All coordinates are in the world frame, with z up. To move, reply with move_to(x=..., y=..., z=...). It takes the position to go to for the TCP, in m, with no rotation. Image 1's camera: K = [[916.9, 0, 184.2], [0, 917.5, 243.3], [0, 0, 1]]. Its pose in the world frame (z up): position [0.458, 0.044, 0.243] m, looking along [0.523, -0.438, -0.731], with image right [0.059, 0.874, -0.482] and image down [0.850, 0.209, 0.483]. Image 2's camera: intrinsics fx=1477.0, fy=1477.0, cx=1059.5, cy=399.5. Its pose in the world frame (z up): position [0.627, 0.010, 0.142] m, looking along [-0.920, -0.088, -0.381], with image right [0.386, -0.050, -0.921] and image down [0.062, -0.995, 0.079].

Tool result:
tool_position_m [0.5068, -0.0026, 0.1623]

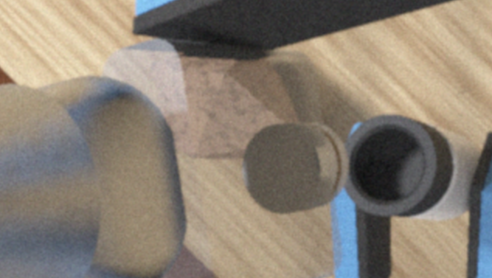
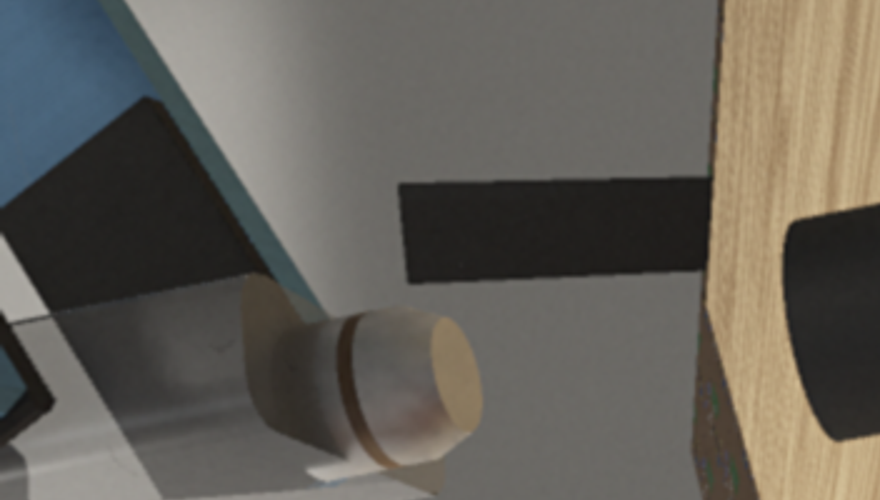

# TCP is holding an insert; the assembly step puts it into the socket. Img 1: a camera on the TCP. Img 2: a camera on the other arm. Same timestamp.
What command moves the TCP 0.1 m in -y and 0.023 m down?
move_to(x=0.5068, y=-0.1026, z=0.1393)
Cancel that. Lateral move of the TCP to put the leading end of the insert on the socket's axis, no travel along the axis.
move_to(x=0.5054, y=-0.0042, z=0.1613)
